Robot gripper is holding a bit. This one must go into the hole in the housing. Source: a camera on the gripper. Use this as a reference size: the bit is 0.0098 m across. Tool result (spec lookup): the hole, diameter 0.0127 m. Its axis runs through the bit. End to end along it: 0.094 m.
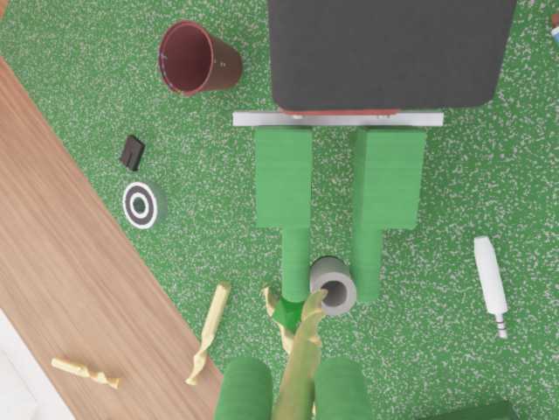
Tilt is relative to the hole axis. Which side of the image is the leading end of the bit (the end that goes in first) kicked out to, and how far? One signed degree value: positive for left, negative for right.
-7.7°
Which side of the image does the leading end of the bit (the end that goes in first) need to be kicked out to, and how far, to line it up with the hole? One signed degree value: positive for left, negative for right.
7.7°
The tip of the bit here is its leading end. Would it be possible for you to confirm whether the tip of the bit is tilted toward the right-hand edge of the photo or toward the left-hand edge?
It is tilted toward the right-hand edge.
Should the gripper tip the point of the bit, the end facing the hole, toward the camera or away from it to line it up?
Toward the camera
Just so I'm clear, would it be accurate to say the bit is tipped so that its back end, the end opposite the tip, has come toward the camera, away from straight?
Yes
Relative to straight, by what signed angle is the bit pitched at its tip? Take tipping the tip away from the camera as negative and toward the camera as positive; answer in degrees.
-2.1°
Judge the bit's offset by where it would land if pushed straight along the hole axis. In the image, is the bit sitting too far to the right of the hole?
No
